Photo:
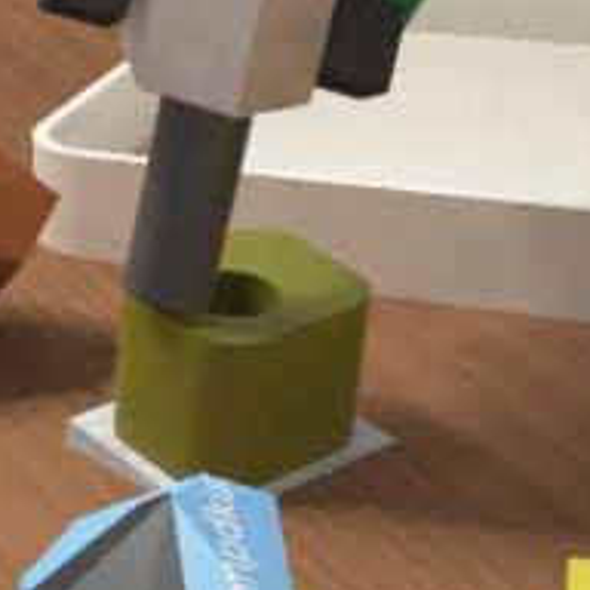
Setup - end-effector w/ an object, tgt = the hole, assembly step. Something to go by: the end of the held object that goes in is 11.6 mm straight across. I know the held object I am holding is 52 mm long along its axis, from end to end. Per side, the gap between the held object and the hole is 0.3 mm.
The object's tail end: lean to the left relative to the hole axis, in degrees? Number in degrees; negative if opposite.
-7

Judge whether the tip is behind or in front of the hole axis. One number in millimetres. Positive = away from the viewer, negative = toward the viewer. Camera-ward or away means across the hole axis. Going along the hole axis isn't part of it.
-4

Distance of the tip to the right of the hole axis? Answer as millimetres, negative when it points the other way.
-8
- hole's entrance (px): [233, 293]
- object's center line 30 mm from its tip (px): [214, 72]
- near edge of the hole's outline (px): [232, 316]
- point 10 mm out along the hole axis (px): [240, 224]
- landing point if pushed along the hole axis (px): [166, 301]
